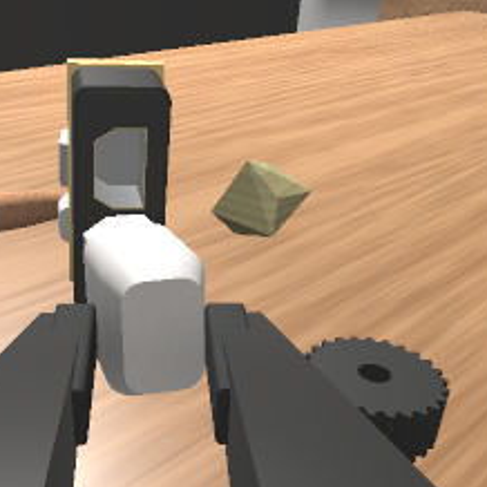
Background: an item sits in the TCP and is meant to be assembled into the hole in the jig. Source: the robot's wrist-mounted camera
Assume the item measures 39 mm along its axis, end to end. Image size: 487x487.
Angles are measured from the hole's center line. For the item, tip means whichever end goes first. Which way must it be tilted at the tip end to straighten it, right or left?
right
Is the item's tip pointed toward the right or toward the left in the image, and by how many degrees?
Toward the left, 8°
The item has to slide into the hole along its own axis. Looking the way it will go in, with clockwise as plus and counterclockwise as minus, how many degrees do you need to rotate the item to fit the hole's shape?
+3°
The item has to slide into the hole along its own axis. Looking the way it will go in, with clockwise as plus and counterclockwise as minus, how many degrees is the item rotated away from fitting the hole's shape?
-3°
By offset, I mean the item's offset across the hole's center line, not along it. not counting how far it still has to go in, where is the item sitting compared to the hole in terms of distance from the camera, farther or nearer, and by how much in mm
farther, 2.3 mm
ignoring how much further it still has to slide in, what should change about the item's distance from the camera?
make it closer
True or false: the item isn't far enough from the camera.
False
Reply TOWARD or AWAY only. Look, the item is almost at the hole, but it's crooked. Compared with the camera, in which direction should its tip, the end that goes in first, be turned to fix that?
TOWARD
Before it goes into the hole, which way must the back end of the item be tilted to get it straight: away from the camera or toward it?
The back end must be tilted 9° away from the camera.
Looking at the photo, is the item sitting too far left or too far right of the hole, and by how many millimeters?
Too far left, 5.0 mm
